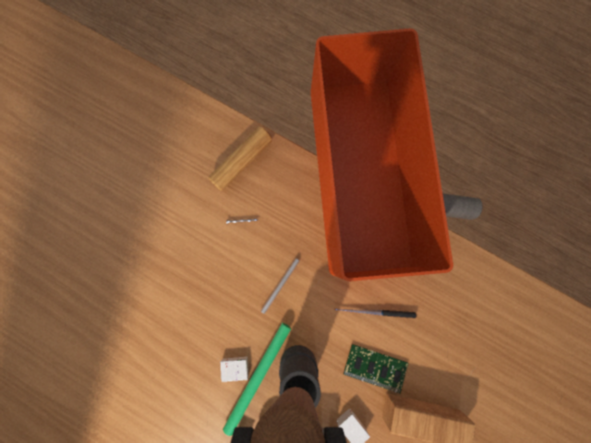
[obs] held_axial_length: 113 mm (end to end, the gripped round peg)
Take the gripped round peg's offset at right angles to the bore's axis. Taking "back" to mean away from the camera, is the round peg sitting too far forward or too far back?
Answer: too far forward

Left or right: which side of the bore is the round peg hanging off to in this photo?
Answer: left

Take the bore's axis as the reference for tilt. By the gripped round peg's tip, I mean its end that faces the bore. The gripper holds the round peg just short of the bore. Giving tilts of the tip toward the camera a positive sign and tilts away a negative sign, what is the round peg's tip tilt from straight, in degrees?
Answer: -21.4°
